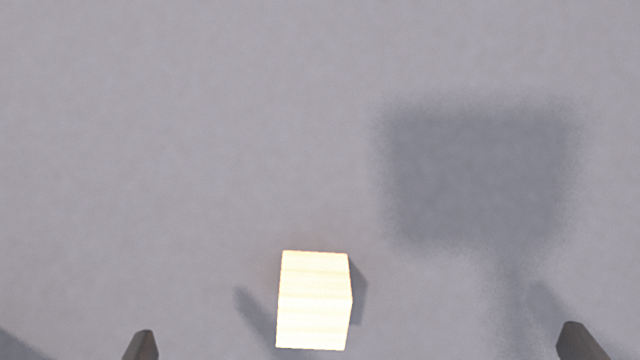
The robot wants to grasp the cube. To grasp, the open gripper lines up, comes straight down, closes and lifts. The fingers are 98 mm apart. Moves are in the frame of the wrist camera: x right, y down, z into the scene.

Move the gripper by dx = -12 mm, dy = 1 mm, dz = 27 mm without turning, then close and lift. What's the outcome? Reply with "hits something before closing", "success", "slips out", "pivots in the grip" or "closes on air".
success
